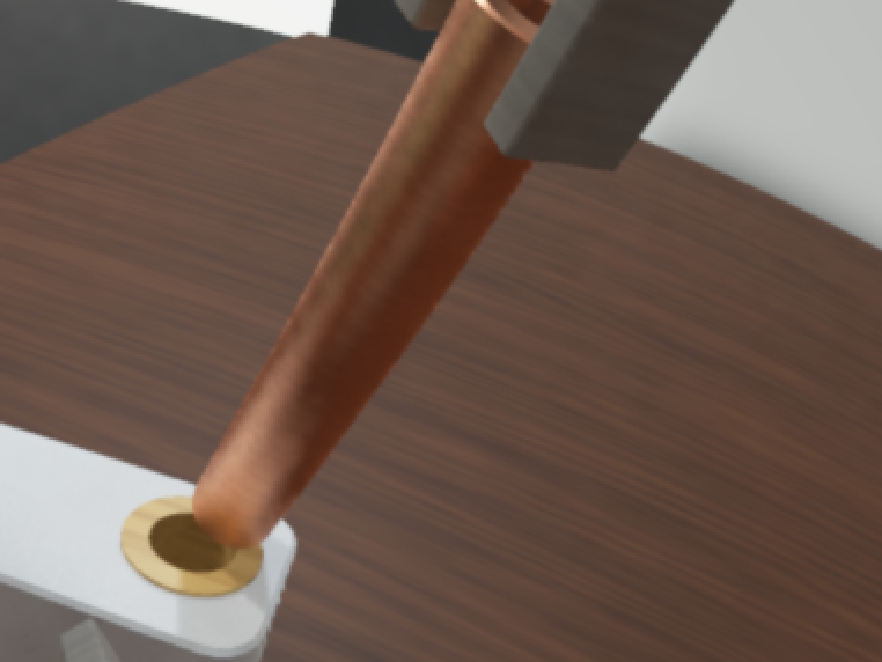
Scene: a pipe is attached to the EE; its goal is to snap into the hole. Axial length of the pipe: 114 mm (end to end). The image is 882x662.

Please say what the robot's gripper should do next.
Tilt the pipe's rear end 11 degrees to the left and 19 degrees away from the viewer, pivoting on its tip. Shift the pipe 6.3 mm to the left and 4.5 mm toward the viewer. Then slide it straight in.

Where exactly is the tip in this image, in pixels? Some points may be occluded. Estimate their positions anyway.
(234, 508)

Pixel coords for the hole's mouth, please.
(192, 541)

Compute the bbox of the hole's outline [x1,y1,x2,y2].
[148, 512, 236, 572]

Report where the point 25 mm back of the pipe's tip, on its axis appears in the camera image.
(279, 439)

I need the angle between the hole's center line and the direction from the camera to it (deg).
50

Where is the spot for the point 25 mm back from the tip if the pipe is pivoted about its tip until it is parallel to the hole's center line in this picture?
(259, 400)

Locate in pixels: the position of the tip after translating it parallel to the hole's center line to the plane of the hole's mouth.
(227, 534)

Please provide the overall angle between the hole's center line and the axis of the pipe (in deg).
22
